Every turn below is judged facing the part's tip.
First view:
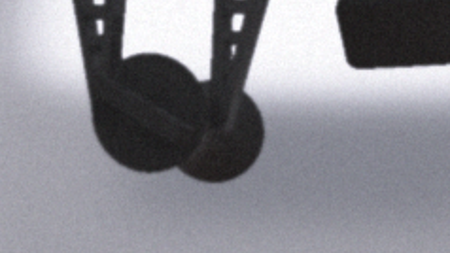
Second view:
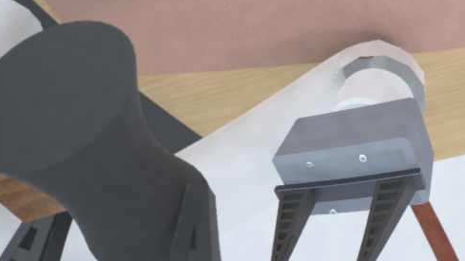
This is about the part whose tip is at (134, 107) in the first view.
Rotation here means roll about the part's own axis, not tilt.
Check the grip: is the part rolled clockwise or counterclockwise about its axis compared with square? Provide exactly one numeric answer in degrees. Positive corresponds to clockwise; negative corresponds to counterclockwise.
+28
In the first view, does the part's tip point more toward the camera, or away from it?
Toward
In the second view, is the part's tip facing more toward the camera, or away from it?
Away
